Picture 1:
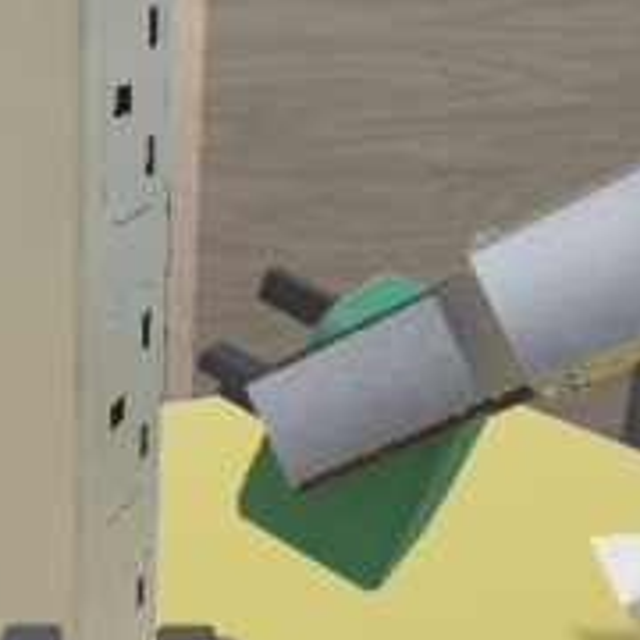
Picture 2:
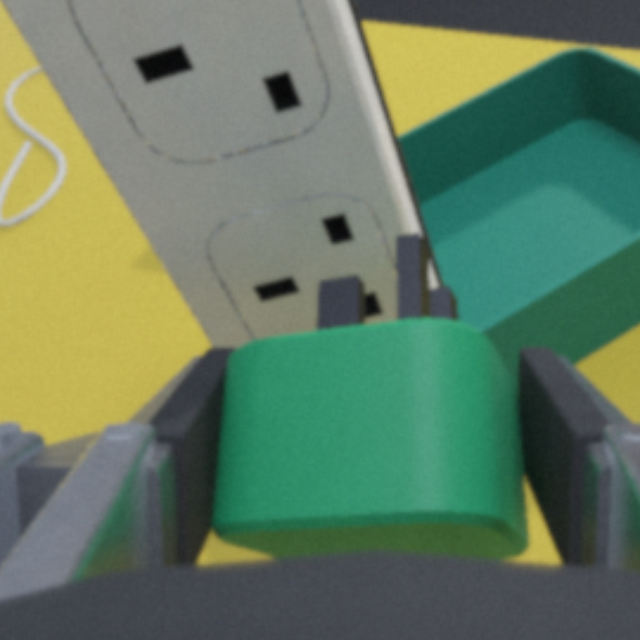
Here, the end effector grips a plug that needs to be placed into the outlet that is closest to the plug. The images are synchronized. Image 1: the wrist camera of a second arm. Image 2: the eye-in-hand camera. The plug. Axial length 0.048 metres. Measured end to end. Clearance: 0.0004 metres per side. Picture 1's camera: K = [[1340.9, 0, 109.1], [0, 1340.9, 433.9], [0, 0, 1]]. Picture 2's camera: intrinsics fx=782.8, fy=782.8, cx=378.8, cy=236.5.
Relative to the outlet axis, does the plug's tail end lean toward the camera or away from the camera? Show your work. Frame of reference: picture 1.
If it were straight, the plug would be seen about 78° from end-on
It's seen about 75° from end-on
Its tail end leans 78 - 75 = 3° toward the camera, so its tip points away from the camera
Answer: toward
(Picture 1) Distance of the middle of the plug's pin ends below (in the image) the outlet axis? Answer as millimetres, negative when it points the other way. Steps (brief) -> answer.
Tip at [224, 342], outlet at [130, 400]
Gap along the axis ≈ 13.3 mm
Pushed straight in, it lands at [156, 335]
Its miss has a component of 67.4 px up in the image
Scale that way ≈ 5.37 px/mm
Offset = 67.4 / 5.37 = 12.6 mm
Answer: -12.6
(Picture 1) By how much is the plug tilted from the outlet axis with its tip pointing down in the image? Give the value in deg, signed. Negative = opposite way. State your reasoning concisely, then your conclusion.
Tip at [224, 342]
30 mm back along its center line: [364, 419]
If it were straight, that would be at [385, 358]
The difference has a component of 63.4 px down in the image
At about 5.52 px/mm, that's 63.4 / 5.52 = 11.5 mm
Its tail end leans asin(11.5 / 30) = 23° that way, so its tip points up in the image
Answer: -23
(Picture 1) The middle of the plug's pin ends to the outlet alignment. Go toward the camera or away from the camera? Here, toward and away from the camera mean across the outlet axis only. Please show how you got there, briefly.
Picture 1: tip at [224, 342], outlet at [130, 400]
Picture 2: tip at [379, 275], outlet at [310, 280]
Let g be the gap along the axis, d the offset away from picture 1's camera, and s the offset downward in picture 1
s ≈ -12.6 mm
In picture 1 it looks 16.3 mm out along the axis: 0.96 g + 0.28 d + 0.01 s = 16.3
In picture 2 it looks 12.9 mm across the axis (right is positive): 1.0 d + 0.02 s = 12.9
Solving: g = 13.3 mm, d = 13.2 mm
Answer: toward
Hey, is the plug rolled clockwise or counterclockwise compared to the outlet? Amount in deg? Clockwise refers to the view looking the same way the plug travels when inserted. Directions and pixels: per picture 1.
3° counterclockwise
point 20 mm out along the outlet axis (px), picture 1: [237, 413]
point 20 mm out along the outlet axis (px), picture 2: [310, 350]
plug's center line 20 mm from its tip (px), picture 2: [379, 378]
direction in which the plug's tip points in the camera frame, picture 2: [0.00, -0.87, 0.48]
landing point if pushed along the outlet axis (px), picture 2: [375, 231]
